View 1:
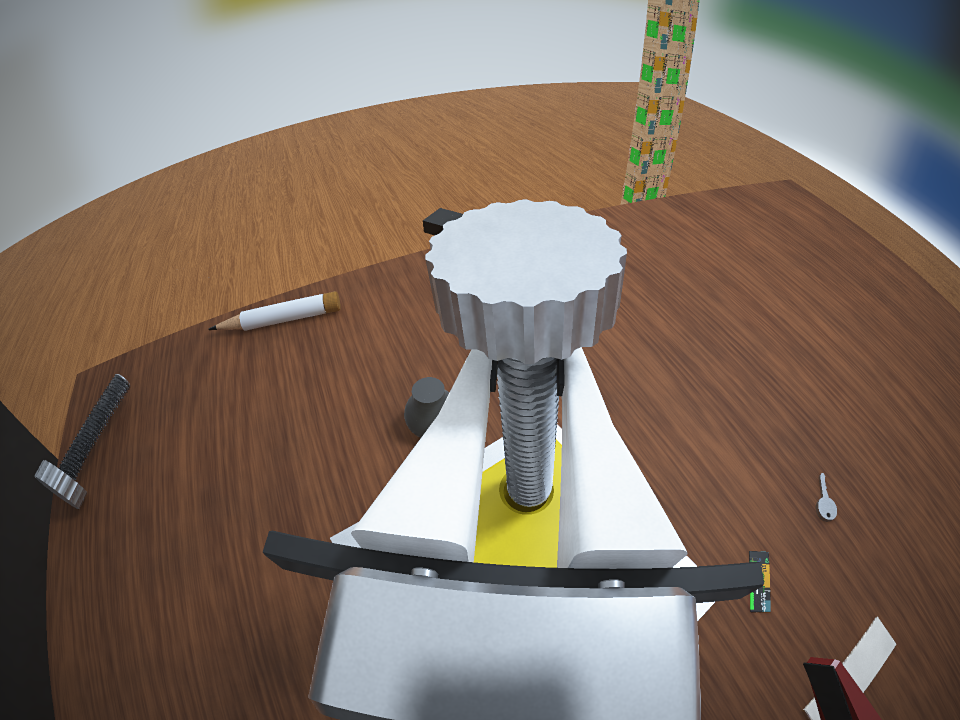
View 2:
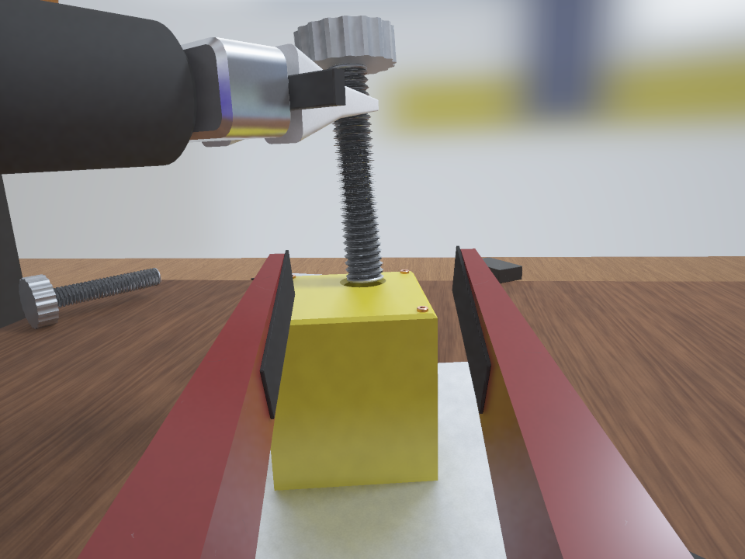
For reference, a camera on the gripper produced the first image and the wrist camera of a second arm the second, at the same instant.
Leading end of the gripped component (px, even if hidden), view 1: [529, 487]
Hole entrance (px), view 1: [526, 489]
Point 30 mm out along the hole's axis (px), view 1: [532, 455]
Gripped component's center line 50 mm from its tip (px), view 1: [529, 421]
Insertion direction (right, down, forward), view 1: [0.02, 0.68, 0.74]
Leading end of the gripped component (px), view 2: [365, 279]
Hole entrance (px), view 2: [362, 281]
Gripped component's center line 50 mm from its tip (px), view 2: [356, 182]
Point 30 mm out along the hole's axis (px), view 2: [360, 224]
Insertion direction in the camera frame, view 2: [0.03, 0.97, 0.24]
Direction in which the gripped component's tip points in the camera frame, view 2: [0.08, 0.98, 0.18]
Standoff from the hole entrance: 0.9 mm
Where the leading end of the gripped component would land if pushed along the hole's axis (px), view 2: [365, 281]
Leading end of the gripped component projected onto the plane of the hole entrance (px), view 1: [529, 488]

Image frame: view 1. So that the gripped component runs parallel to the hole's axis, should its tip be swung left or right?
Left

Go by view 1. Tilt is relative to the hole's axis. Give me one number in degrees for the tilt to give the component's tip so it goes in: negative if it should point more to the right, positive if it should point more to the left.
+4°

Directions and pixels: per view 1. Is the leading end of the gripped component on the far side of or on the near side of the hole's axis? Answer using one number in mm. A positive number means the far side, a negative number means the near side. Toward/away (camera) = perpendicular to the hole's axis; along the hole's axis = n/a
0.7

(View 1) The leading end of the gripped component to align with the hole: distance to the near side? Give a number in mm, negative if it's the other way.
0.7
